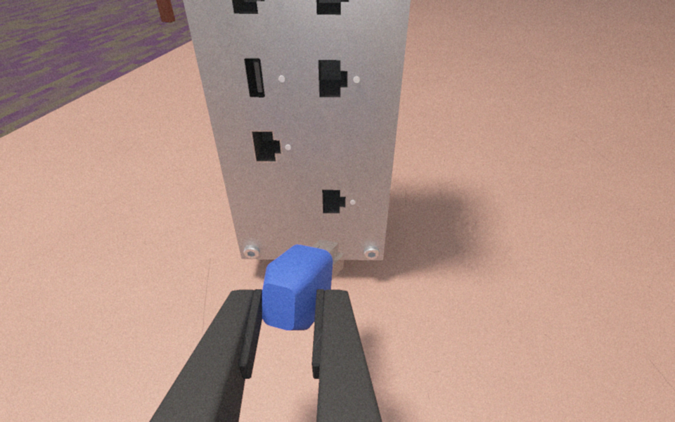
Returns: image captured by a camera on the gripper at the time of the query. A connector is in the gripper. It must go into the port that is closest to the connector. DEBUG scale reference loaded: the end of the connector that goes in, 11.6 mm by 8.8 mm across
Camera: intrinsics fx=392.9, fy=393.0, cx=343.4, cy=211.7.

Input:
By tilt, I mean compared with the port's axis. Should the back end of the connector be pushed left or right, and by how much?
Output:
Right, 20°

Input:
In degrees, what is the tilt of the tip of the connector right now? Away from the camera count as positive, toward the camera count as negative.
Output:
+23°

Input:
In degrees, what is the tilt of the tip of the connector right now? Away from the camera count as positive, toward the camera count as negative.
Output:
+23°

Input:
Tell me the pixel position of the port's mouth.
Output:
x=331, y=201

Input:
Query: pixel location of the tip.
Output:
x=328, y=257

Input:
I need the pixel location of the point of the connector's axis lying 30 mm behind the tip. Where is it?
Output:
x=288, y=297

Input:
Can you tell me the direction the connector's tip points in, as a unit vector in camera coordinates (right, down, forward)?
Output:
[0.33, -0.26, 0.91]

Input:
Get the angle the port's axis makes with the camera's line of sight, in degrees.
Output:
38 degrees

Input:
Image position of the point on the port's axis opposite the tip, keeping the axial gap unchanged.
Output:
x=329, y=256

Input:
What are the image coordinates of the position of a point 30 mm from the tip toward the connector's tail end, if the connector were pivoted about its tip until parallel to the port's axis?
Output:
x=325, y=335

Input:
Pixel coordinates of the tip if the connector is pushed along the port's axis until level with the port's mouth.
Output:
x=330, y=202
